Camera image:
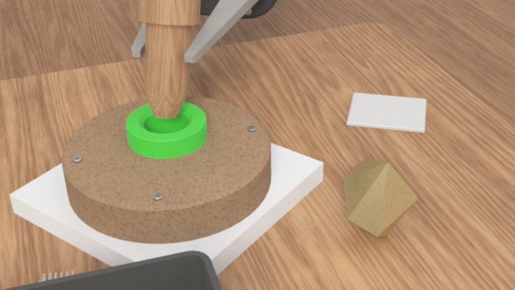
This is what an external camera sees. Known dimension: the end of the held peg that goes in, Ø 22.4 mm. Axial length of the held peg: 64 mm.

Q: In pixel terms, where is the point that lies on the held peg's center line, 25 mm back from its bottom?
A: [167, 66]
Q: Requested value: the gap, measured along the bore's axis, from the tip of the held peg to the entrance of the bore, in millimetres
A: 2.1
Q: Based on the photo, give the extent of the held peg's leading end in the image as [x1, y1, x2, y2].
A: [153, 113, 177, 118]
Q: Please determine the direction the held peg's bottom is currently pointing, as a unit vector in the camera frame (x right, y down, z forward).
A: [-0.07, 0.97, 0.25]
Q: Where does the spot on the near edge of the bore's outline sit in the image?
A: [167, 131]
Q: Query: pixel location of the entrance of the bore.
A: [165, 119]
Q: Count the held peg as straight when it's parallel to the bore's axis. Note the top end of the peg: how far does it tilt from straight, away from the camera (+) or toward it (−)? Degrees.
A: 17°
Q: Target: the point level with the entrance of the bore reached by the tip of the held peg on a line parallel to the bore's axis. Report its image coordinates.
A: [165, 119]
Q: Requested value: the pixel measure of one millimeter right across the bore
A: 2.0
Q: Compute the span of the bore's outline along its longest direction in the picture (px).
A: 45
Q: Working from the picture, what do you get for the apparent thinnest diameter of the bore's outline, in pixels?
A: 23
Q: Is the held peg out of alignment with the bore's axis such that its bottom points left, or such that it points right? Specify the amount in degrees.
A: 8° left
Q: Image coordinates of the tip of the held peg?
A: [165, 115]
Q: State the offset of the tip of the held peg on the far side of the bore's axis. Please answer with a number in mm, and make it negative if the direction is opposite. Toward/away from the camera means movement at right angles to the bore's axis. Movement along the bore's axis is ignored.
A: +0.1
